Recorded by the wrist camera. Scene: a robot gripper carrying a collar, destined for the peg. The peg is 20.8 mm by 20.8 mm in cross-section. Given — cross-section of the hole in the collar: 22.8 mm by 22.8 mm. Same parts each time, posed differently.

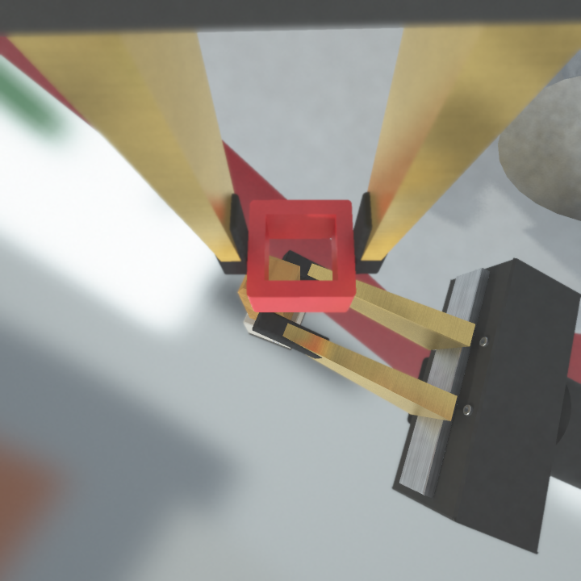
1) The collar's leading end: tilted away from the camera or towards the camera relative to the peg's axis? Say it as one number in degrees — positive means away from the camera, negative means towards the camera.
1.2
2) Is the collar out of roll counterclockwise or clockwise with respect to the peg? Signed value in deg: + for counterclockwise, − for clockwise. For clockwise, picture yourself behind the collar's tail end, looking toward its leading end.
21.2
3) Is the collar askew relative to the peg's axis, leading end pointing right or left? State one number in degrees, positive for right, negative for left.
-0.4
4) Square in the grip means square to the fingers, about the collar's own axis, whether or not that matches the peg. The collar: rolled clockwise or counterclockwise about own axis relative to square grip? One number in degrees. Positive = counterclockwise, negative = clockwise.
0.0
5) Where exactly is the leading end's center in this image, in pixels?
x=300, y=267
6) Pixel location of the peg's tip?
x=268, y=277
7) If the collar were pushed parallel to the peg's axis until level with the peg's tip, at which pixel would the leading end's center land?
x=300, y=291
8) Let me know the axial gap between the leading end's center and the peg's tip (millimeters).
26.9 mm

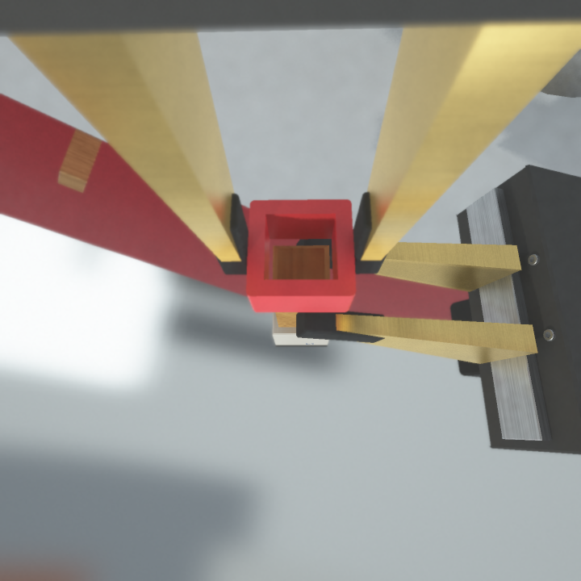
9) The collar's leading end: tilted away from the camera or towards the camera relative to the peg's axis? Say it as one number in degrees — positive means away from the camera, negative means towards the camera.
0.0
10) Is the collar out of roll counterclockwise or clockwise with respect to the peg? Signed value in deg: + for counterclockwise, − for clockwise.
0.0
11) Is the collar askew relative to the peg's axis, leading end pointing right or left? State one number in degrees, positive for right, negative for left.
-0.1
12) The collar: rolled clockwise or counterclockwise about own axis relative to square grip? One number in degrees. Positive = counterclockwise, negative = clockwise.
0.0
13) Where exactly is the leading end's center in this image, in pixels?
x=300, y=267
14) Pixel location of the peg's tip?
x=301, y=269
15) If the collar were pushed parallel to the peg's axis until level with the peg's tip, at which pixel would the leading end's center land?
x=300, y=267
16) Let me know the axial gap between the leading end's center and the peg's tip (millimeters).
0.2 mm

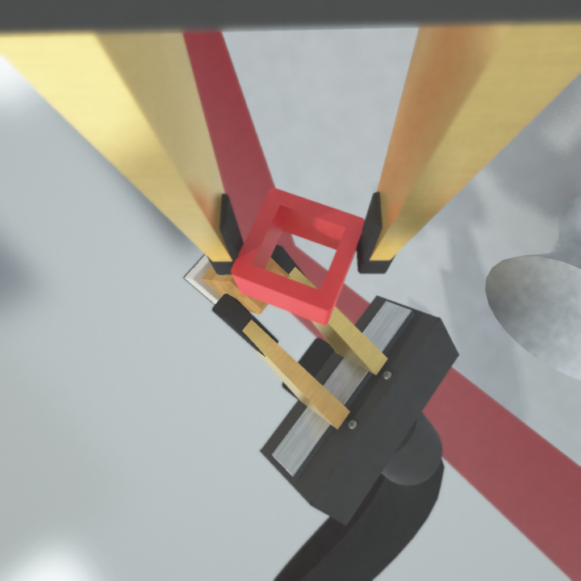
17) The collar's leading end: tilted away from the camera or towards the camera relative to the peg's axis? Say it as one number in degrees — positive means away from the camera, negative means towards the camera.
25.7
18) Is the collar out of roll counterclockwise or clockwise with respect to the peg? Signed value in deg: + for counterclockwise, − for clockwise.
15.6
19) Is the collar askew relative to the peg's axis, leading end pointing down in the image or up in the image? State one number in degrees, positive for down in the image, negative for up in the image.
21.0
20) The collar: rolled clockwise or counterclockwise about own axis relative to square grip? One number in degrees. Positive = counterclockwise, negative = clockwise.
-22.1
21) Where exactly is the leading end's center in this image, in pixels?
x=299, y=267
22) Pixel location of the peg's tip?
x=259, y=279
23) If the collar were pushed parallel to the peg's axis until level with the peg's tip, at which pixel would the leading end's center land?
x=277, y=267
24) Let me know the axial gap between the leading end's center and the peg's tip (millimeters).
21.4 mm

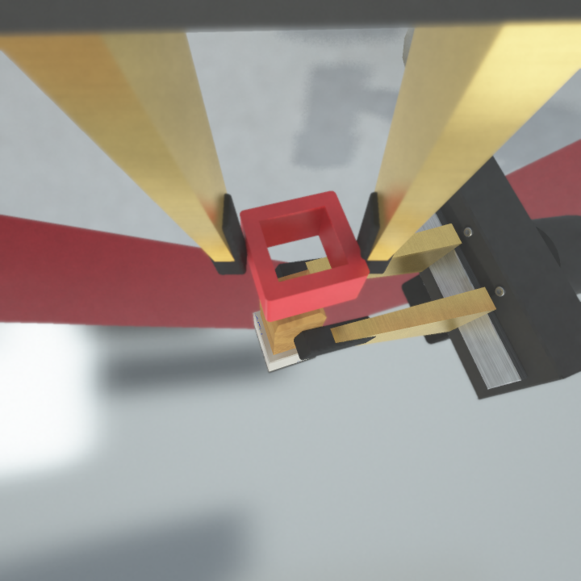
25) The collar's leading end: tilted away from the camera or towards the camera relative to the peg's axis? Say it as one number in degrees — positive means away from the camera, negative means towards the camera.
-4.1
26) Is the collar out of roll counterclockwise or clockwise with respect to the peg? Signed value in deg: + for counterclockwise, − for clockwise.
-1.6
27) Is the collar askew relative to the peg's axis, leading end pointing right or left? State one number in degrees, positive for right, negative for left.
1.0
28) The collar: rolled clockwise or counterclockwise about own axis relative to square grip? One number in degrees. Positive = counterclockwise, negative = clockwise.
17.6
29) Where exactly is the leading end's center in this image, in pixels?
x=298, y=268
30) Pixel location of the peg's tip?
x=292, y=298
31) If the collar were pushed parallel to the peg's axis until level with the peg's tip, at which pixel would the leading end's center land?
x=296, y=281
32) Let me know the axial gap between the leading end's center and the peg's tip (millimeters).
12.7 mm

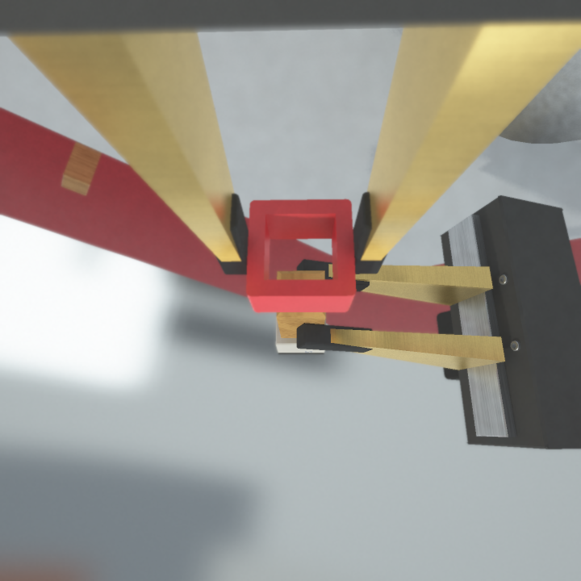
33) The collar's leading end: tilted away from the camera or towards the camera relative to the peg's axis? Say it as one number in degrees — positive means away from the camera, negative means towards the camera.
0.0
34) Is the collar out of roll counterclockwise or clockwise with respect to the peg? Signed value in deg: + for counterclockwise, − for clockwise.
0.0
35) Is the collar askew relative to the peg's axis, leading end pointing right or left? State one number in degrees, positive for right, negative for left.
0.0
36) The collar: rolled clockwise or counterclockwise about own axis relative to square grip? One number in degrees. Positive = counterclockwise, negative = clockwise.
0.0
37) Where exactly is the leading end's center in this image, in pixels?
x=300, y=267
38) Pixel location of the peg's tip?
x=300, y=291
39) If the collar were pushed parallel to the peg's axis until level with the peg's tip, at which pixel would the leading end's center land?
x=300, y=291
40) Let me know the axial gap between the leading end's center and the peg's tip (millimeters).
27.4 mm

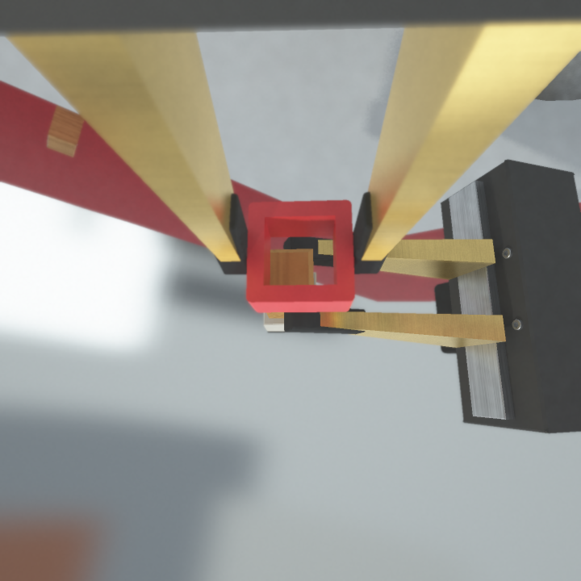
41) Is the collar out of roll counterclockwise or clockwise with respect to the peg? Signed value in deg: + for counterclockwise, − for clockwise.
-0.7
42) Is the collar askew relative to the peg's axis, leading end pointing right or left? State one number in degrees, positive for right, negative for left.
1.9
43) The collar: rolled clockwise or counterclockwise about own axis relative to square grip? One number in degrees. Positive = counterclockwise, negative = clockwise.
0.0
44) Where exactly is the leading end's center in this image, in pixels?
x=301, y=266
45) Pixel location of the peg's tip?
x=286, y=273
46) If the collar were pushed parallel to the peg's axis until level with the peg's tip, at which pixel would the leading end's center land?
x=301, y=274
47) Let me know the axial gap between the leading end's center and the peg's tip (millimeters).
11.3 mm

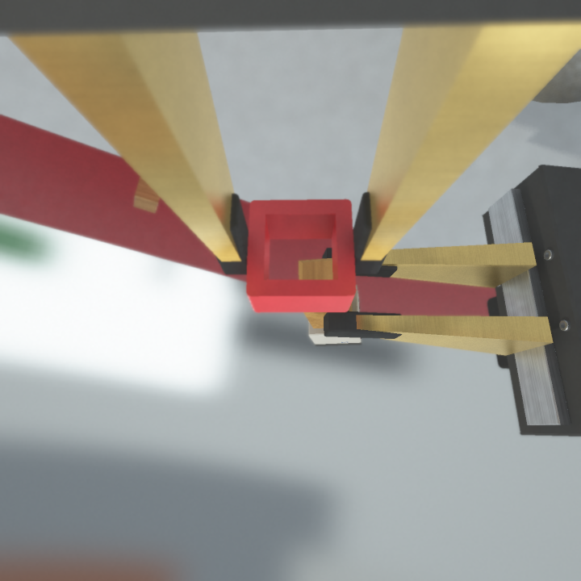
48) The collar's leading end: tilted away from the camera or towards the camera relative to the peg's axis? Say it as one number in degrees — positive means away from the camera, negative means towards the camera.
3.8
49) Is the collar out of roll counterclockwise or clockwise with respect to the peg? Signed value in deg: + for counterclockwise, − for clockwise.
0.0
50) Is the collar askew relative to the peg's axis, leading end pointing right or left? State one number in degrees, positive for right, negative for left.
-9.2
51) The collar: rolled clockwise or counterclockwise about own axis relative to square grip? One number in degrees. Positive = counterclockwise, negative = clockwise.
0.0
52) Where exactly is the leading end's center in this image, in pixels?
x=300, y=267
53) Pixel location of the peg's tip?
x=321, y=279
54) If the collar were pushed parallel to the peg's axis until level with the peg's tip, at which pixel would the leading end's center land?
x=312, y=292
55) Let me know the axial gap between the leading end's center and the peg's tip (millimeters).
28.4 mm

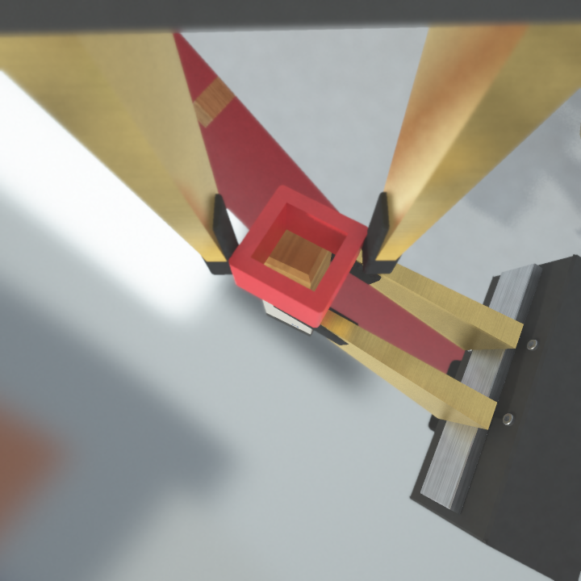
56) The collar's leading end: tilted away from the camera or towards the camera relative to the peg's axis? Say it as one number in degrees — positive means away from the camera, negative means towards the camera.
-0.8
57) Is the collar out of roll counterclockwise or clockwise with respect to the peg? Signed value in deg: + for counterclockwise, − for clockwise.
-2.6
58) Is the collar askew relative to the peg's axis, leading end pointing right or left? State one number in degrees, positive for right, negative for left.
-2.3
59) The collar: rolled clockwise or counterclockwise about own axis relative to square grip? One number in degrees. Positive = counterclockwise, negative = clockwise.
-29.4
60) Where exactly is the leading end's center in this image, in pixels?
x=298, y=267
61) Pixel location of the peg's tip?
x=298, y=247
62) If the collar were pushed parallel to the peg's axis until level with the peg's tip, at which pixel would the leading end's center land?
x=298, y=273
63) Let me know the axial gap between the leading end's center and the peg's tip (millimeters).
5.5 mm
